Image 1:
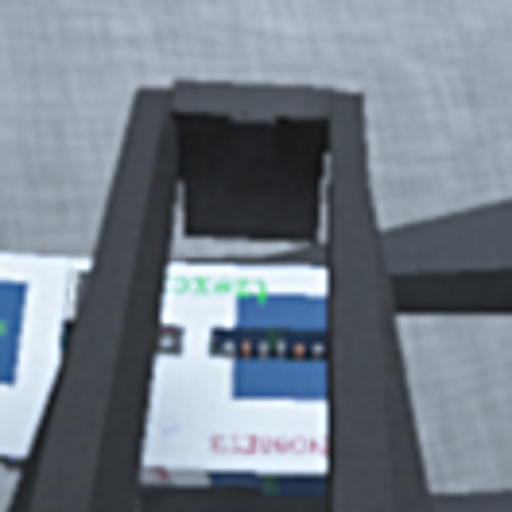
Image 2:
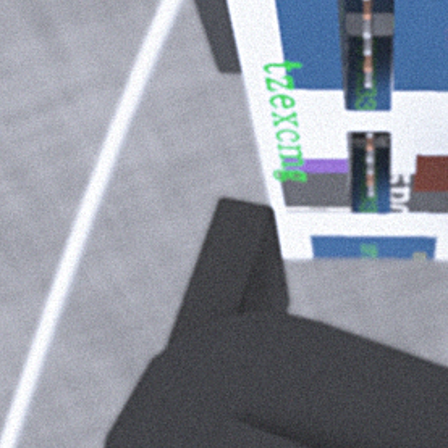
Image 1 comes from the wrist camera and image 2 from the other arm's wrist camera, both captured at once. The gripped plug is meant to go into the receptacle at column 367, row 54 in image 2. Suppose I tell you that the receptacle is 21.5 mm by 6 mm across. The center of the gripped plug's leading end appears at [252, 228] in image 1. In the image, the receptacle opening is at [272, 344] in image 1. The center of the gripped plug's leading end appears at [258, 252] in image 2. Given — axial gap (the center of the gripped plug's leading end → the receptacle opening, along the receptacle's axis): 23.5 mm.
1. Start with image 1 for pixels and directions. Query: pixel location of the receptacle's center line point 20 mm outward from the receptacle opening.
[270, 301]

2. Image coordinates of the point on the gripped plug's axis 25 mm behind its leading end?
[252, 122]

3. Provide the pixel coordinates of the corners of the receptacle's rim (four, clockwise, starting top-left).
[209, 325], [337, 329], [336, 361], [207, 358]

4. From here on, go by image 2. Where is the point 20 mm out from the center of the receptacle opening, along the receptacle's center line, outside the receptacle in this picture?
[363, 209]

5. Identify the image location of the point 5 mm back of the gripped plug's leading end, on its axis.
[244, 295]

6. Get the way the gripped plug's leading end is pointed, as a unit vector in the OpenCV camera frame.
[0.20, -0.86, 0.47]

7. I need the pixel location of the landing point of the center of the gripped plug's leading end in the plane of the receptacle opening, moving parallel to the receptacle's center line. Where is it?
[273, 71]

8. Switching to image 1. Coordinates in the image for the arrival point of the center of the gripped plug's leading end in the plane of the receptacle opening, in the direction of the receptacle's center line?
[256, 285]

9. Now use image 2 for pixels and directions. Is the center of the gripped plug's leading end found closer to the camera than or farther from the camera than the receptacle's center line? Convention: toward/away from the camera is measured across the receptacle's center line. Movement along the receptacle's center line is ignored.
farther

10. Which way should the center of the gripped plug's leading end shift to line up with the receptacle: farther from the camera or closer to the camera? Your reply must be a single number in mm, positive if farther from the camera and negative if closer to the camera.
-4.1

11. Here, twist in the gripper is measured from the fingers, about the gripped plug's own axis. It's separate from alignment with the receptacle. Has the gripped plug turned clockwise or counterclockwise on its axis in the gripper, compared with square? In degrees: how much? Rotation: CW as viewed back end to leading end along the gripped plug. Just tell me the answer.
clockwise, 1 degree

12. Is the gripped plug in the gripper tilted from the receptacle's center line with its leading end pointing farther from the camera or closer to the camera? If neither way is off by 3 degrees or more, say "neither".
neither

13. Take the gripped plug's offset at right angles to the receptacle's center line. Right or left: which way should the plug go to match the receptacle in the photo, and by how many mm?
Right, 10.4 mm

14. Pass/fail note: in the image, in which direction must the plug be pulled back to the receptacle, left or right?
Right

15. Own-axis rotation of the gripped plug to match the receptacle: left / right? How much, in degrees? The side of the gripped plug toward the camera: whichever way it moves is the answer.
left, 1 degree
